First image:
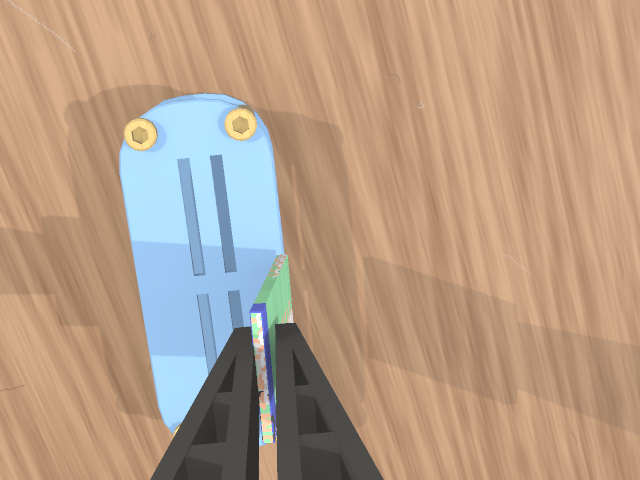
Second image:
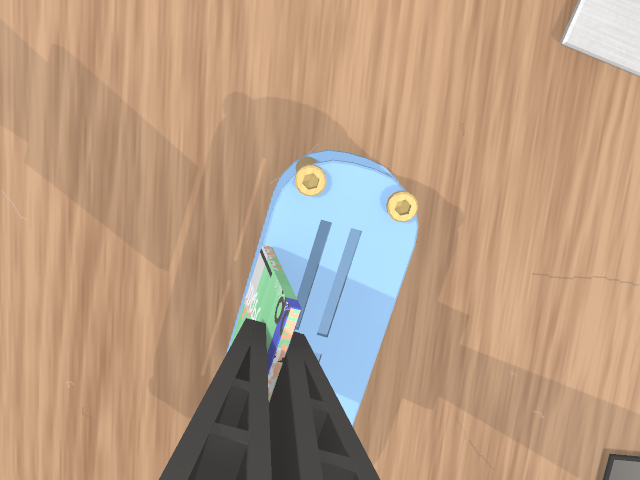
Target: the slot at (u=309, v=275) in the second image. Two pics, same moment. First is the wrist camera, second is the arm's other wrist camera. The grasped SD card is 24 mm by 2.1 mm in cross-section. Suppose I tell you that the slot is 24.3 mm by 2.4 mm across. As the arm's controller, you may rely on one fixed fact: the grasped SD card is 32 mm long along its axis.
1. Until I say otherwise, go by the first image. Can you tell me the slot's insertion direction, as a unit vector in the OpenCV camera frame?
[-0.06, -0.26, 0.96]
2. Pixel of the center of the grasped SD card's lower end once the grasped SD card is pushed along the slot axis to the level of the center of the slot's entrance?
x=287, y=306
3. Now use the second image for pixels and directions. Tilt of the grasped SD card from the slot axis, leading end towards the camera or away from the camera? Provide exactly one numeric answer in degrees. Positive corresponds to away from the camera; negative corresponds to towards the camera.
-3
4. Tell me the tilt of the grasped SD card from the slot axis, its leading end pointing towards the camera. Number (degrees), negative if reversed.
3
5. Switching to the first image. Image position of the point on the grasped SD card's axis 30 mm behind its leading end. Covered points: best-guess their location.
x=264, y=374
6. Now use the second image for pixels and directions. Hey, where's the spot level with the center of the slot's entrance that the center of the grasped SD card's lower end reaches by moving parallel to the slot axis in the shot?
x=250, y=295
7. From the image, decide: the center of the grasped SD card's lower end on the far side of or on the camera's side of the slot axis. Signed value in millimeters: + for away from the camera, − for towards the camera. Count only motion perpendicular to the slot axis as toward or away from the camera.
3.7
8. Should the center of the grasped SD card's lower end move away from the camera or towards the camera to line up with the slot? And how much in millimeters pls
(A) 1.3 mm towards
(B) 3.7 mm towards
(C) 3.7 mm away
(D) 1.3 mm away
B
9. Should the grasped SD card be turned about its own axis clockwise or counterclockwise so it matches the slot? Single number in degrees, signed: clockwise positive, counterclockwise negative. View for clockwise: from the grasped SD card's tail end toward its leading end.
-1
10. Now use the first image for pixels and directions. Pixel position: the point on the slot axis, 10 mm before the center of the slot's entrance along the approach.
x=238, y=364
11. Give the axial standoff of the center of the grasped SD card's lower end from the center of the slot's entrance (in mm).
2.3 mm
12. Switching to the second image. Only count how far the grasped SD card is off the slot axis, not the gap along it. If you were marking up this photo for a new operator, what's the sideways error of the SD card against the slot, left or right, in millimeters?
Left, 12.4 mm
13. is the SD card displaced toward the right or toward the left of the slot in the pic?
toward the left
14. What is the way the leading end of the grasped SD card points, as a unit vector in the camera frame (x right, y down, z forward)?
[-0.21, -0.31, 0.93]
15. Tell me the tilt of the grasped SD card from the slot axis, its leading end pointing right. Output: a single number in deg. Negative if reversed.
-8
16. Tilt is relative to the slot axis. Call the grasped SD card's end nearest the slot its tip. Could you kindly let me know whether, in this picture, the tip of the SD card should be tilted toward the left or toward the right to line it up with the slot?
The tip should be tilted toward the right.
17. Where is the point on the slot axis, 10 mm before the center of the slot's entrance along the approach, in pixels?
x=312, y=292
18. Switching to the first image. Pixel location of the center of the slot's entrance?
x=240, y=344
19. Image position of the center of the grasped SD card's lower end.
x=287, y=310
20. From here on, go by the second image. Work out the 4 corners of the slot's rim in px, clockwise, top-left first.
x=320, y=219, x=332, y=222, x=298, y=330, x=287, y=327
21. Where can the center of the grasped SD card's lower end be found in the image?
x=249, y=299
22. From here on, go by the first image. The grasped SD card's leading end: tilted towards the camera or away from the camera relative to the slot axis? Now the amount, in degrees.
towards, 1°
